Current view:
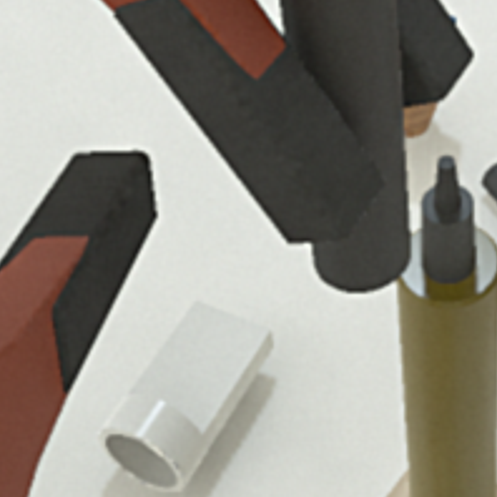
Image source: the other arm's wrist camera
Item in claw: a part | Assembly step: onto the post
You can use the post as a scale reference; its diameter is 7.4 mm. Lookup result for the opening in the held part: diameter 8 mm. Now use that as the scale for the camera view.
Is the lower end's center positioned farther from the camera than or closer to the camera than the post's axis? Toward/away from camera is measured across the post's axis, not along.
Closer
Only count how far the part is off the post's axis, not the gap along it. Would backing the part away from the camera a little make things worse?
No
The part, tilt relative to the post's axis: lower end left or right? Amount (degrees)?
0.5° right
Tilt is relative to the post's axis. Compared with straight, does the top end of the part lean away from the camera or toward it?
away
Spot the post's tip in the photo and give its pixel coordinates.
[446, 161]
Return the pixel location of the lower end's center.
[362, 255]
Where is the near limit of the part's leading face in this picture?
[363, 295]
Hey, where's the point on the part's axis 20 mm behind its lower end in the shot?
[350, 125]
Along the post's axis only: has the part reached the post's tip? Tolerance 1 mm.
Yes
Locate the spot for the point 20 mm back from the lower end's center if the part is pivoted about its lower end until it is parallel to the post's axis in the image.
[351, 133]
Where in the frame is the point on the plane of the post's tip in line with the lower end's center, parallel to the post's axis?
[362, 258]
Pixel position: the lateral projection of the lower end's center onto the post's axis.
[446, 159]
